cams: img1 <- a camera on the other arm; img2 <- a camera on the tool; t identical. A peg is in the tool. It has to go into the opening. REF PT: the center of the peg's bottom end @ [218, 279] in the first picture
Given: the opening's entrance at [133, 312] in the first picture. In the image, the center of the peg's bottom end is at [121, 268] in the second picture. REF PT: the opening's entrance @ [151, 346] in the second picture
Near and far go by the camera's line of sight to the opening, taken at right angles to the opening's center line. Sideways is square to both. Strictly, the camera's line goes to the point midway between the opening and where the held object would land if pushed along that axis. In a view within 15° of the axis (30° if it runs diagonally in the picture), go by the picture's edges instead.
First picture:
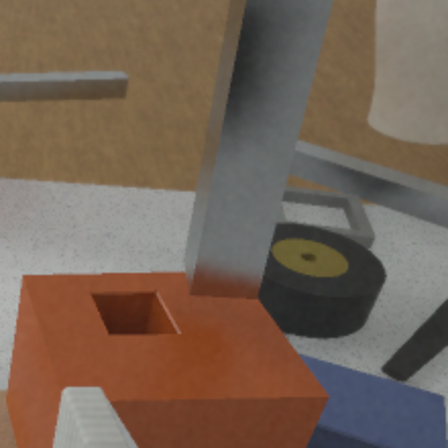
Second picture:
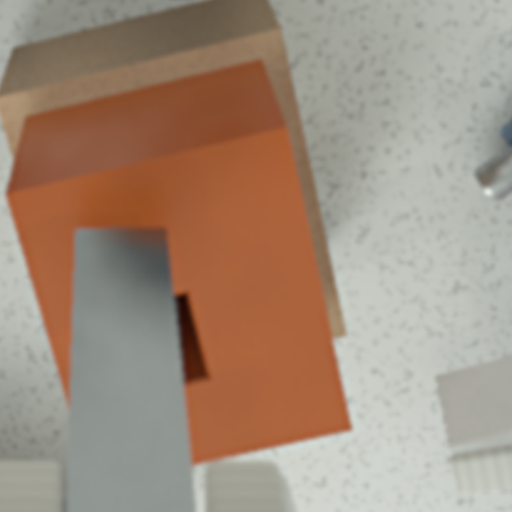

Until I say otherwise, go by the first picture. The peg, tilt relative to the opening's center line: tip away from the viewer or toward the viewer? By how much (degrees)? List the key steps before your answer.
If it were straight, the peg would be seen about 58° from end-on
It's seen about 55° from end-on
Its back end leans 58 - 55 = 3° toward the viewer, so its tip points away from the viewer
So: Away, 3 degrees

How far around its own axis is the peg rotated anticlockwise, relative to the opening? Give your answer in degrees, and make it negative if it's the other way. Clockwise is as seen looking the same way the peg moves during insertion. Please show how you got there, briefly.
Across its tip, its midline runs from [186, 277] to [251, 281]
Matched to the opening, that would run from [188, 281] to [249, 276]
So it's rolled about 14° clockwise
So: -14

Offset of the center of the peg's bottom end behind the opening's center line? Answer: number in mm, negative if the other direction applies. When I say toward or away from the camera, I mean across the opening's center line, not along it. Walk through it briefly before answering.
The first picture: tip at [218, 279], opening at [133, 312]
The second picture: tip at [121, 268], opening at [151, 346]
Let g be the gap along the axis, d the offset away from the first picture's camera, and s the offset to the right in the first picture
s ≈ 13.0 mm
In the first picture it looks 9.8 mm out along the axis: 0.81 g + 0.59 d - 0.03 s = 9.8
In the second picture it looks -3.6 mm across the axis (right is positive): -0.96 d + 0.26 s = -3.6
Solving: g = 7.3 mm, d = 7.3 mm
So: 7.3

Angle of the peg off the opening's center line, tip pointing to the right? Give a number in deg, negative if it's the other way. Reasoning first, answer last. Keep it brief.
Tip at [218, 279]
30 mm back along its center line: [249, 136]
If it were straight, that would be at [263, 135]
The difference has a component of 13.9 px to the left
At about 6.59 px/mm, that's 13.9 / 6.59 = 2.1 mm
Its back end leans asin(2.1 / 30) = 4° that way, so its tip points to the right
So: 4

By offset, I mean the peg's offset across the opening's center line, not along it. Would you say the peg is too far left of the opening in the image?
No

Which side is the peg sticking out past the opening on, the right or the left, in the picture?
right
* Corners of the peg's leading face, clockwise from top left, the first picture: [183, 260], [246, 263], [256, 299], [189, 295]
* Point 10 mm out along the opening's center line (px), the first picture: [143, 270]
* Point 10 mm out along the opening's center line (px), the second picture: [152, 380]
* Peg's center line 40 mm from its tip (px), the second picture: [127, 447]
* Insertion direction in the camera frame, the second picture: [0.00, -0.36, 0.93]
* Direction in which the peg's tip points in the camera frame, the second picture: [-0.02, -0.43, 0.90]
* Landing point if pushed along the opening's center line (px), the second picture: [121, 247]
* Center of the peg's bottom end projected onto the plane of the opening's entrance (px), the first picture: [209, 309]
